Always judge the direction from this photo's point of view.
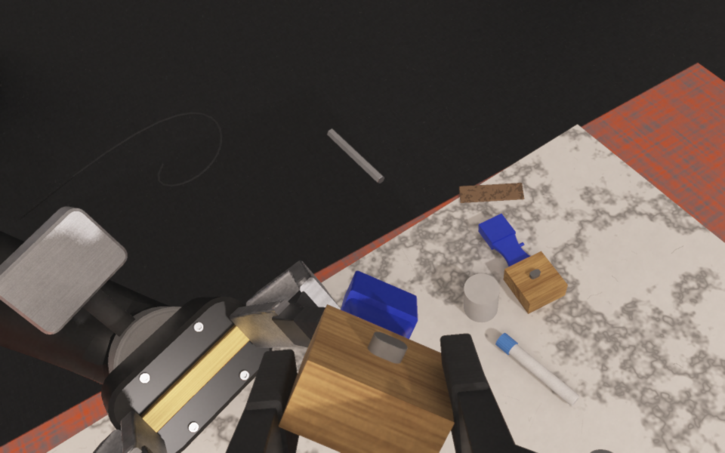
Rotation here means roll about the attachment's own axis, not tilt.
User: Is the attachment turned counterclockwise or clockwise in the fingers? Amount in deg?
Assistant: Clockwise, 29°
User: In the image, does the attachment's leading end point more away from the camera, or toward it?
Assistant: Away
